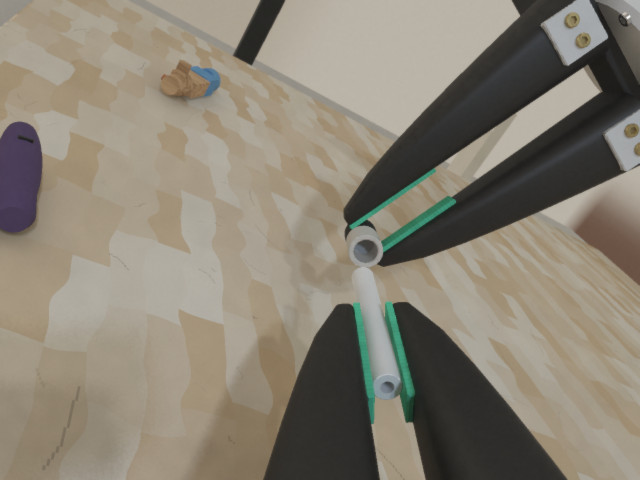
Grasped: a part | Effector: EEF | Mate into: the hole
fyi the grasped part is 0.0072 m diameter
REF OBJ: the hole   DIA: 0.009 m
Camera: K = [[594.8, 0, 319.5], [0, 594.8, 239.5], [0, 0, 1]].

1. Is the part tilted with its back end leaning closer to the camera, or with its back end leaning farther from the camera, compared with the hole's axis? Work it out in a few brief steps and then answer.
Tip at (362, 277)
50 mm back along its center line: (381, 360)
If it were straight, that would be at (381, 348)
The difference has a component of 11.3 px farther from the camera
At about 3.6 px/mm, that's 11.3 / 3.6 = 3.1 mm
Its back end leans asin(3.1 / 50) = 4° that way, so its tip points closer to the camera
So: Farther

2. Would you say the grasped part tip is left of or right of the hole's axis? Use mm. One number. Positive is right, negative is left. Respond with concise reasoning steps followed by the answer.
Tip at (362, 277), hole at (365, 251)
Gap along the axis ≈ 26.3 mm
Pushed straight in, it lands at (356, 251)
Its miss has a component of 9.5 px left
Scale that way ≈ 2.7 px/mm
Offset = 9.5 / 2.7 = 3.5 mm
So: -3.5
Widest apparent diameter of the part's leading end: 22 px
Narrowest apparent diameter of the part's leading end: 20 px
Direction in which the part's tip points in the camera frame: [-0.03, -0.36, 0.93]
